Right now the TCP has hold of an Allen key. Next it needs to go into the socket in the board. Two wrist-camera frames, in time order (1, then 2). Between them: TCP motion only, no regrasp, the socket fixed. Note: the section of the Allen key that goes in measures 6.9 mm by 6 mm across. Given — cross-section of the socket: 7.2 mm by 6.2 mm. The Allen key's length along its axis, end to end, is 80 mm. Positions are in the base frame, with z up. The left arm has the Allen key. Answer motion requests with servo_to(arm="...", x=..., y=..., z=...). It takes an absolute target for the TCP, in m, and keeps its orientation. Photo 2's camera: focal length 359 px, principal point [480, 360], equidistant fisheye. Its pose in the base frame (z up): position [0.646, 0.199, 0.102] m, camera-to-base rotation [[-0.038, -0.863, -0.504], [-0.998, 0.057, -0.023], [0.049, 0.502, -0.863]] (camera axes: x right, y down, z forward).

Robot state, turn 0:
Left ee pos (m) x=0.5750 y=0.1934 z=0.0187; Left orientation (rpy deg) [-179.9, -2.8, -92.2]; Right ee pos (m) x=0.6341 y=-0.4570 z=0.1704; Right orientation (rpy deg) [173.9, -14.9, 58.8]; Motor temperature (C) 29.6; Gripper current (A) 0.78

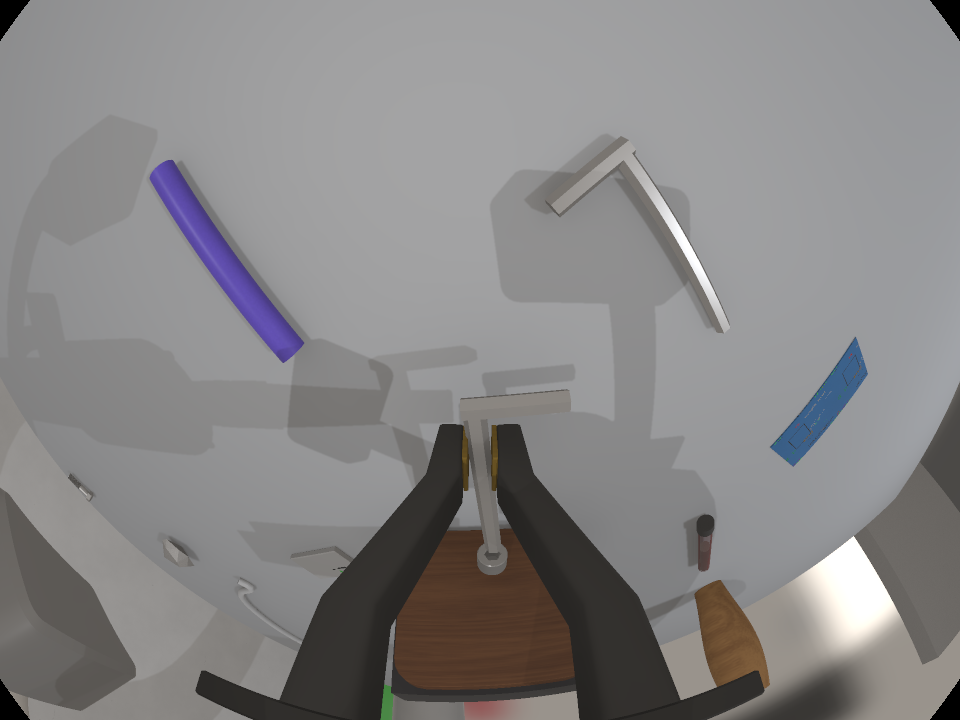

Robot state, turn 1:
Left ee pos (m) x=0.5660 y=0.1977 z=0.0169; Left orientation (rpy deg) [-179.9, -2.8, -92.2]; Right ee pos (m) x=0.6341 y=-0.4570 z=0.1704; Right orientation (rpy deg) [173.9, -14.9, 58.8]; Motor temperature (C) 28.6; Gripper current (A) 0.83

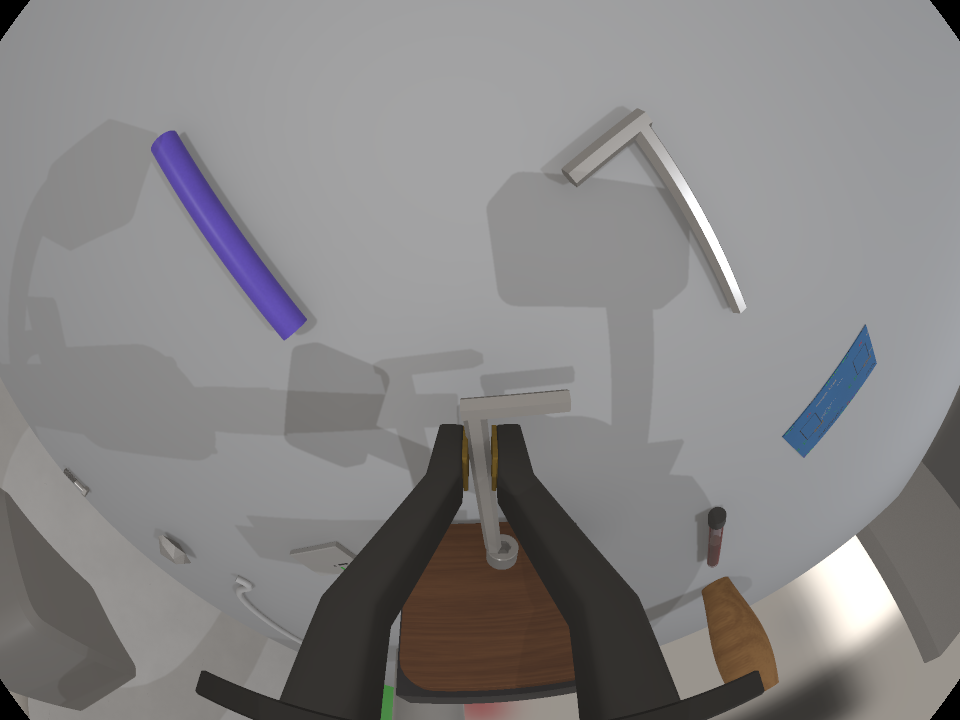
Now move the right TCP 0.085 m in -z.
servo_to(arm="right", x=0.6341, y=-0.4570, z=0.0854)
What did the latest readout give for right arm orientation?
[173.9, -14.9, 58.8]
